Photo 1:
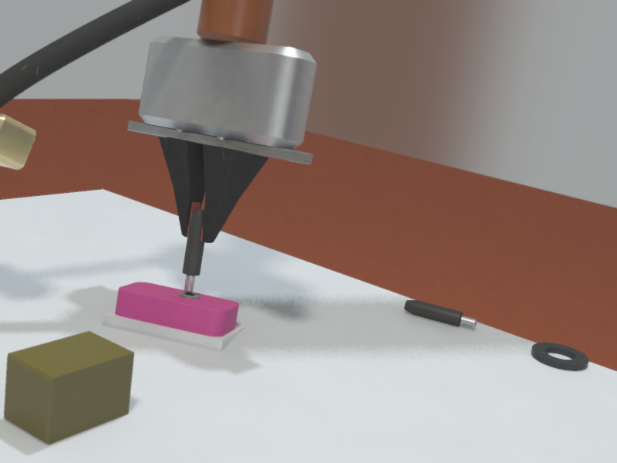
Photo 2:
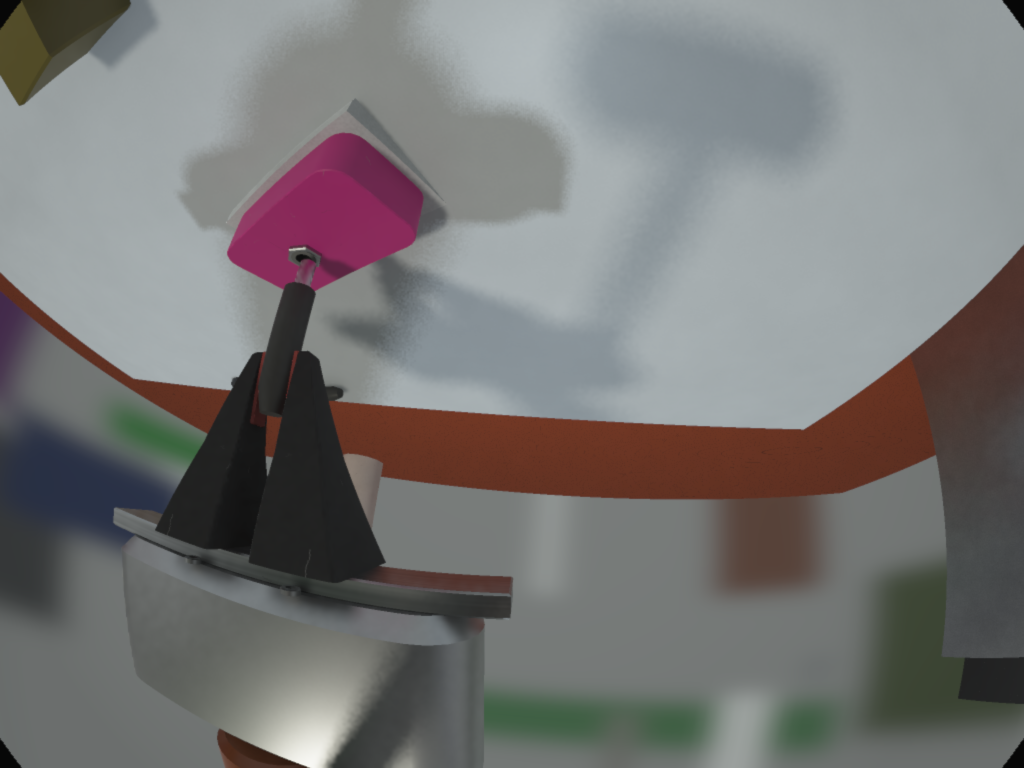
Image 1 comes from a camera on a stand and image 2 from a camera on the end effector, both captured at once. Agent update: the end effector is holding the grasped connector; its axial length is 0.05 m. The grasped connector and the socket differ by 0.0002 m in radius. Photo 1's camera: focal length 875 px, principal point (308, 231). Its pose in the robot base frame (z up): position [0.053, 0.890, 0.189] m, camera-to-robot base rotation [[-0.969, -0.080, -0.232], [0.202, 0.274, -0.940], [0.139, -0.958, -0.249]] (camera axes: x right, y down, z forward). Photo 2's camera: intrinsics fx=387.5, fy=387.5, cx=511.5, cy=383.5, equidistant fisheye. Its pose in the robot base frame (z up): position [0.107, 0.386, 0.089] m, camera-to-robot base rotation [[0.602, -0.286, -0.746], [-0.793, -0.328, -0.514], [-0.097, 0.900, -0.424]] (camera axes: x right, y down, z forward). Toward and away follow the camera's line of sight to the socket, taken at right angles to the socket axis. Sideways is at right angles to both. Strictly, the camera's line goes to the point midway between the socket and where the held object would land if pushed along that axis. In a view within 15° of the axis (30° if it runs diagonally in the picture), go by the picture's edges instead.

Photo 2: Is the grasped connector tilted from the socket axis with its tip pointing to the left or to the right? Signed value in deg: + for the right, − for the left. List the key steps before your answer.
Tip at (309, 262)
30 mm back along its center line: (284, 347)
If it were straight, that would be at (286, 348)
The difference has a component of 1.8 px to the left
At about 3.26 px/mm, that's 1.8 / 3.26 = 0.6 mm
Its rear end leans asin(0.6 / 30) = 1° that way, so its tip points to the right
Final answer: 1
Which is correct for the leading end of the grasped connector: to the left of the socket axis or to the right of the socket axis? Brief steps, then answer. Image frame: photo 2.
Tip at (309, 262), socket at (303, 259)
Gap along the axis ≈ 1.1 mm
Pushed straight in, it lands at (310, 259)
Its miss has a component of 6.1 px to the right
Scale that way ≈ 2.93 px/mm
Offset = 6.1 / 2.93 = 2.1 mm
Final answer: Right
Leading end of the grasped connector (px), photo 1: (188, 291)
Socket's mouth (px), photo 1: (189, 294)
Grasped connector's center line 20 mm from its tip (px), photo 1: (193, 258)
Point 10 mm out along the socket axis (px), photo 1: (192, 278)
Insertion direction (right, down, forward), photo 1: [-0.17, 0.98, 0.10]
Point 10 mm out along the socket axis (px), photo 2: (295, 285)
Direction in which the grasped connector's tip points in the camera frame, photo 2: [0.03, -0.95, 0.32]
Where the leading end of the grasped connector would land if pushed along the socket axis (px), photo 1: (188, 293)
